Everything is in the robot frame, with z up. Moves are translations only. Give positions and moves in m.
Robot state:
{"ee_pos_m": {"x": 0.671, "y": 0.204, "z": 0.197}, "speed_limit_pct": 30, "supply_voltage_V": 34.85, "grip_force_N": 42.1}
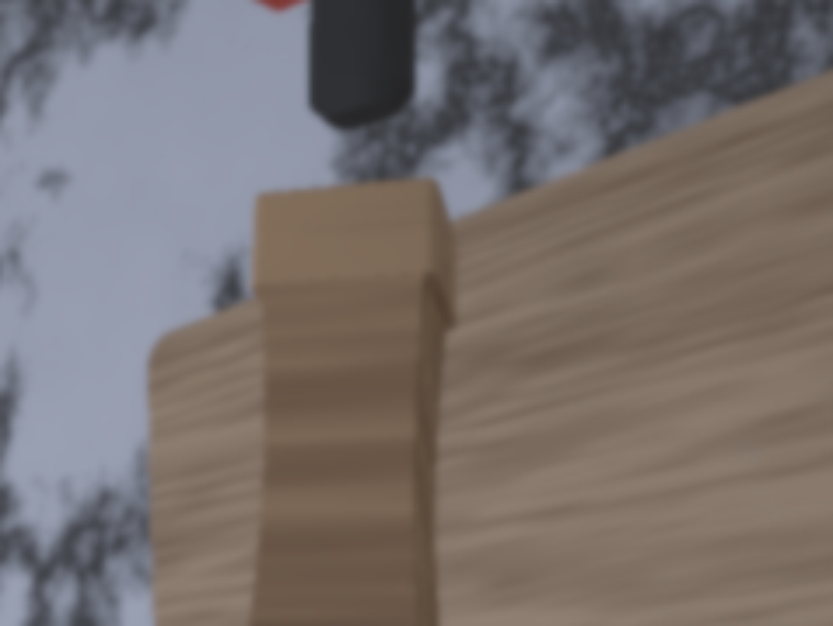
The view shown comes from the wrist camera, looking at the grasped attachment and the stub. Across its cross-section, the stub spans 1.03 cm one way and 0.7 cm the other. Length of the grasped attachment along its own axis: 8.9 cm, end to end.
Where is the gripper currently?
{"x": 0.671, "y": 0.204, "z": 0.197}
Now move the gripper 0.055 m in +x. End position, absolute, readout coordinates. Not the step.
{"x": 0.726, "y": 0.204, "z": 0.197}
